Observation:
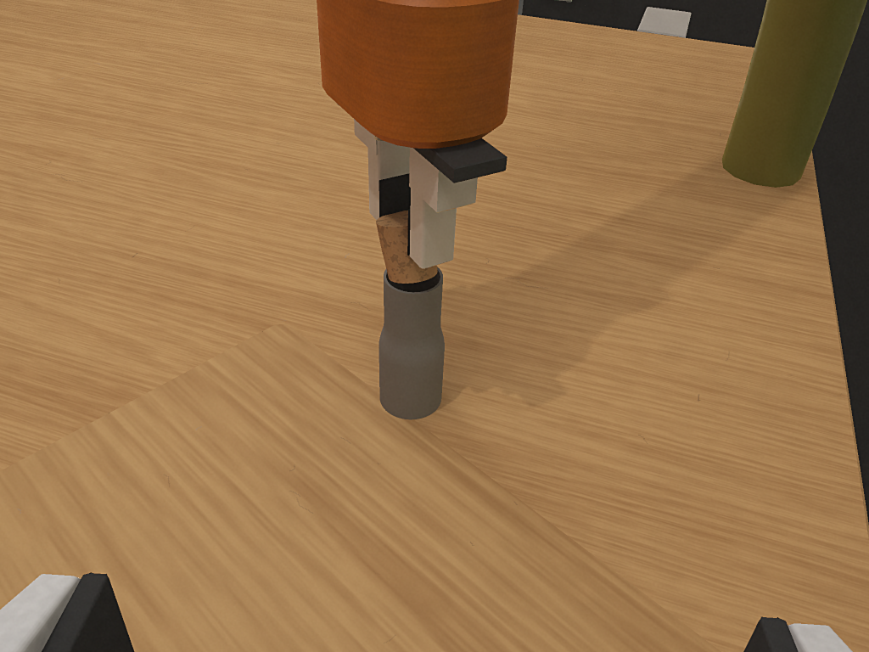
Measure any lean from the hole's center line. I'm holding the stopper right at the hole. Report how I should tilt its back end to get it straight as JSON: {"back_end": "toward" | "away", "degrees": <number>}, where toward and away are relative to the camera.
{"back_end": "toward", "degrees": 16}
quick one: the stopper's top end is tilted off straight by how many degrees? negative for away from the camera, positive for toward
-16°
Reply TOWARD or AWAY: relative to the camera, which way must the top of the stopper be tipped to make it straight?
TOWARD
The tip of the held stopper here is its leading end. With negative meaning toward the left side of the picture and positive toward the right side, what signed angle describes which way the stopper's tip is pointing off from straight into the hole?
+8°
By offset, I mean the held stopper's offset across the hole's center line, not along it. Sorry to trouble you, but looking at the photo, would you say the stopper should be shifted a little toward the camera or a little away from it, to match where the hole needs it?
away
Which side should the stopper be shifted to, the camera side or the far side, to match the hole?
The far side, 3.8 mm.
